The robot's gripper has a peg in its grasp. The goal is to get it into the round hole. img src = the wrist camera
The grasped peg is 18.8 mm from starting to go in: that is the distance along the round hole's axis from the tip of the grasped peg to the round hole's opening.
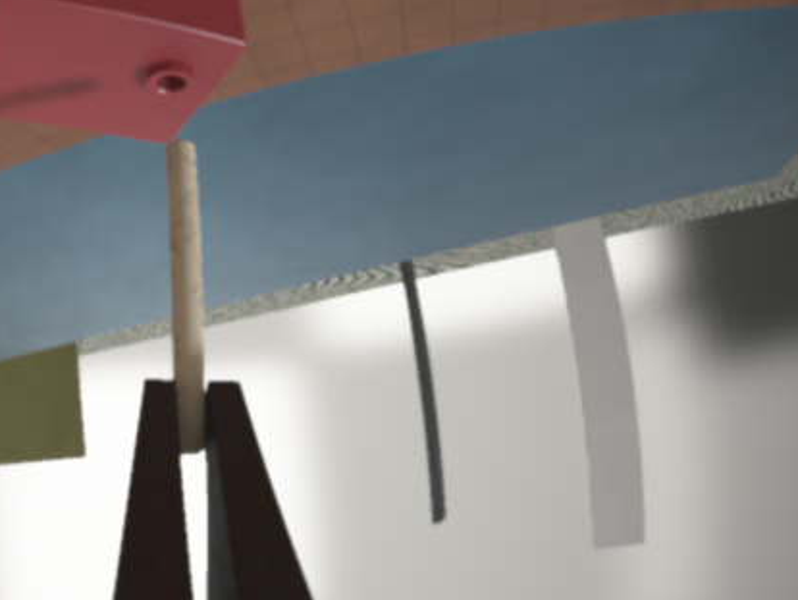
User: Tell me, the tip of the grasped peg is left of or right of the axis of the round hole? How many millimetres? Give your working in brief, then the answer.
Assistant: Tip at [180, 143], round hole at [170, 84]
Gap along the axis ≈ 18.8 mm
Pushed straight in, it lands at [176, 81]
Its miss has a component of 5.4 px right
Scale that way ≈ 3.89 px/mm
Offset = 5.4 / 3.89 = 1.4 mm
So: 1.4 mm right

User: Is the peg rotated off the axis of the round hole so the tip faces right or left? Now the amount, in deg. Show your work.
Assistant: Tip at [180, 143]
50 mm back along its center line: [188, 344]
If it were straight, that would be at [186, 344]
The difference has a component of 1.8 px right
At about 4.5 px/mm, that's 1.8 / 4.5 = 0.4 mm
Its tail end leans asin(0.4 / 50) = 0° that way
So: 0 degrees

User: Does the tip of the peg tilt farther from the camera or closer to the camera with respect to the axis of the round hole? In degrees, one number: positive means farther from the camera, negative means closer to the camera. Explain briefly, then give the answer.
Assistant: If it were straight, the peg would be seen about 60° from end-on
It's seen about 60° from end-on
Its tail end leans 60 - 60 = 0°
So: 0
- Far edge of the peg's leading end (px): [180, 148]
